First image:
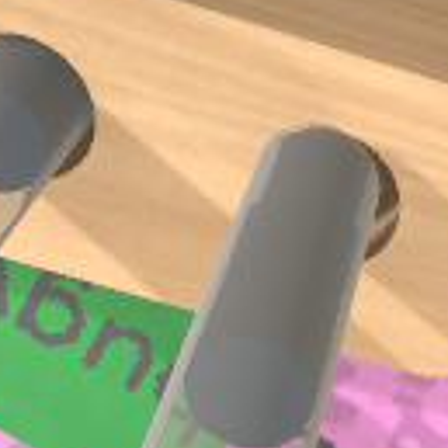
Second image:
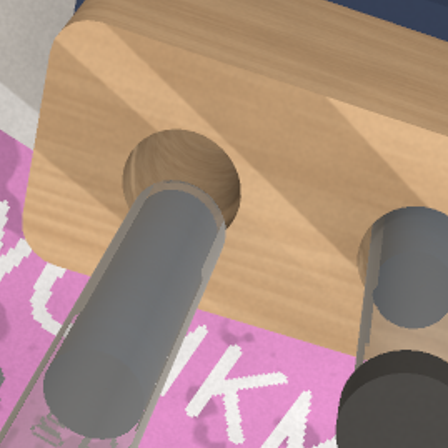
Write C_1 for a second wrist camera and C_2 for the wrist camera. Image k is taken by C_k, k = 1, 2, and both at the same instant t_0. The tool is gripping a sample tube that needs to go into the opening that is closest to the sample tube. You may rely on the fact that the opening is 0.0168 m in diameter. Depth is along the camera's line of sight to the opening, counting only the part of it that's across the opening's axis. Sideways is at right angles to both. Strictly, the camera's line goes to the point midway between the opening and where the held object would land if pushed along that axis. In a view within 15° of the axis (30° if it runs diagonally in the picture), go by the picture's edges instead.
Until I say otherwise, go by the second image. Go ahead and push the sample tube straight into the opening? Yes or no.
No. Swing the sample tube's rear end 2 degrees right, pivoting on its tip. Move the sample tube 1.5 mm left and 3.5 mm towards the camera. Then push it straight in.
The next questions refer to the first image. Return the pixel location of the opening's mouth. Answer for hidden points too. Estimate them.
[326, 199]
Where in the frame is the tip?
[319, 179]
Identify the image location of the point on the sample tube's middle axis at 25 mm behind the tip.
[287, 277]
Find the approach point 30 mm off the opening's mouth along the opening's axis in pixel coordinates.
[277, 320]
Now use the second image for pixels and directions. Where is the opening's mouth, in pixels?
[181, 188]
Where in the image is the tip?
[179, 224]
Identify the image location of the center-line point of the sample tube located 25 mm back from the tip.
[139, 302]
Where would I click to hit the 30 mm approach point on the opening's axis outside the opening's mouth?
[144, 278]
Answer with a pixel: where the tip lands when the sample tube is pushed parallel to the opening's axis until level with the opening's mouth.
[183, 215]
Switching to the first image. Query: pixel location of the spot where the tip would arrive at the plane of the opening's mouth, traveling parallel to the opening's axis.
[324, 167]
